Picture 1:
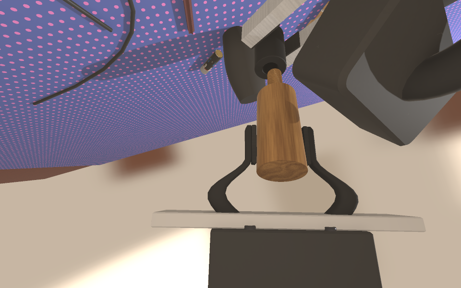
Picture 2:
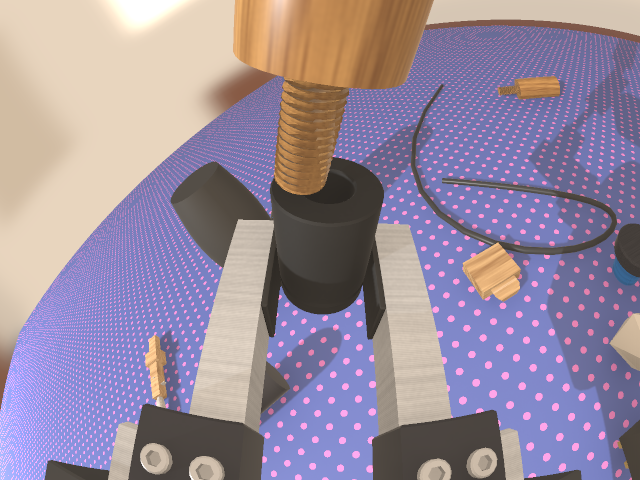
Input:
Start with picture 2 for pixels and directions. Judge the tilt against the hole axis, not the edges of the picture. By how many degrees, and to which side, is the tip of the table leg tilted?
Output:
8.2° to the left
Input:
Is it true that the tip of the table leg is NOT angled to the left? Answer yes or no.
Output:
no
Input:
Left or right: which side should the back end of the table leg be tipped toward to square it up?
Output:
Left
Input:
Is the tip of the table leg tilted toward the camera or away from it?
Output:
away
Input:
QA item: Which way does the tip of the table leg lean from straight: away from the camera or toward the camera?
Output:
The tip leans 6.8° away from the camera.
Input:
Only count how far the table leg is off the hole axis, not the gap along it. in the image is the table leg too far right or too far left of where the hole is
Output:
too far left
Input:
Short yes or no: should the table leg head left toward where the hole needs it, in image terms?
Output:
No
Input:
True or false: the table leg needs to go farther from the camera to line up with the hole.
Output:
False
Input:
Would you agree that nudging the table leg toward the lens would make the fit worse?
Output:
No
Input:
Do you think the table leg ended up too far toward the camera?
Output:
No
